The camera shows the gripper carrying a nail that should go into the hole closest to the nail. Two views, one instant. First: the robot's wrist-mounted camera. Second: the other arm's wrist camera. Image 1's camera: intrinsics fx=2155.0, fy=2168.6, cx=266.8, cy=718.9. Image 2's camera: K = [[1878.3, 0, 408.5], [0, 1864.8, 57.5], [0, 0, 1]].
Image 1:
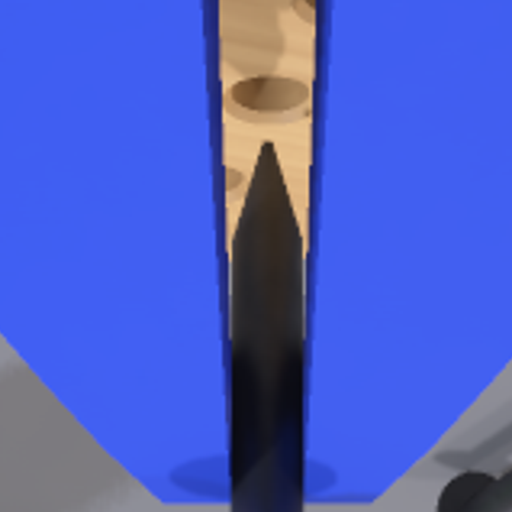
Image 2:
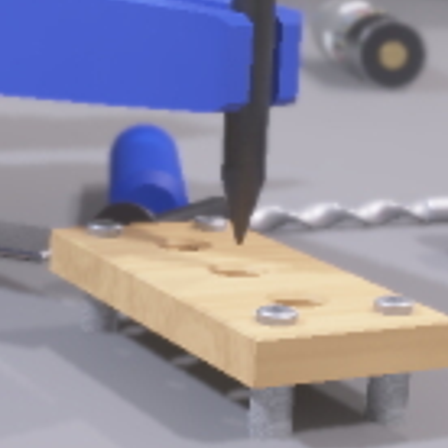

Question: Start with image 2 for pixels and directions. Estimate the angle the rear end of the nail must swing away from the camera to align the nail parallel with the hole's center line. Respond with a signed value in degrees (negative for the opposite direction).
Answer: 0
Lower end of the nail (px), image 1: (267,142)
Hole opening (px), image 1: (270,101)
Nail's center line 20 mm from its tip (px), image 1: (267,378)
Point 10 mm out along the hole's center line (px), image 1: (270,216)
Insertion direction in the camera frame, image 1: [0.00, -0.98, 0.22]
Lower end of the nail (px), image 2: (239,243)
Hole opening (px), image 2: (237,270)
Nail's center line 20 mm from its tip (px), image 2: (248,89)
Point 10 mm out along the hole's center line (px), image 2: (241,193)
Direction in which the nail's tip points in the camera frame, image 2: [-0.07, 0.99, 0.11]
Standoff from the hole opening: 4 mm
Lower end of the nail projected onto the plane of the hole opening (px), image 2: (237,270)
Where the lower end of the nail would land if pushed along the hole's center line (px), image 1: (267,102)
